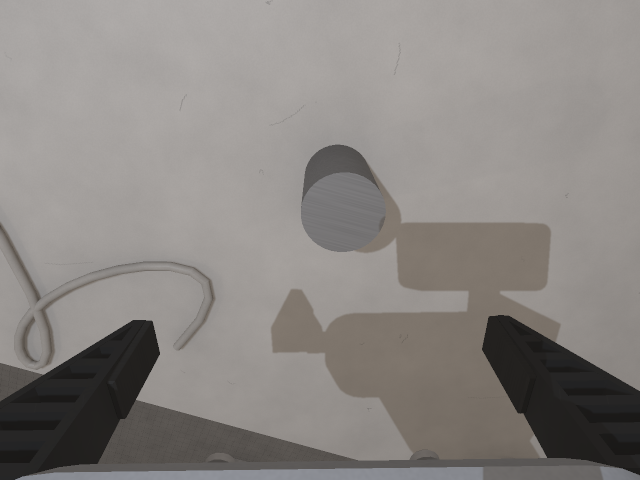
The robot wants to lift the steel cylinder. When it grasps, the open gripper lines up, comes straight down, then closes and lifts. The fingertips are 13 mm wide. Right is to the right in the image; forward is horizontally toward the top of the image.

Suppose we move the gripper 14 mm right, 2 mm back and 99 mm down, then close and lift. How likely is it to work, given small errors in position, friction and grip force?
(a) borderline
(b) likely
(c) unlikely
a
